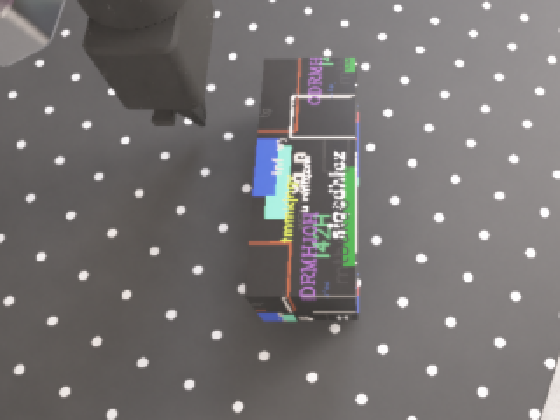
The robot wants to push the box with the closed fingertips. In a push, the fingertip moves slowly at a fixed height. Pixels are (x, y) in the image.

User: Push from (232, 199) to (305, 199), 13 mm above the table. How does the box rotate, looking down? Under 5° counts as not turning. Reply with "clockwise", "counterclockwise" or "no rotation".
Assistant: no rotation
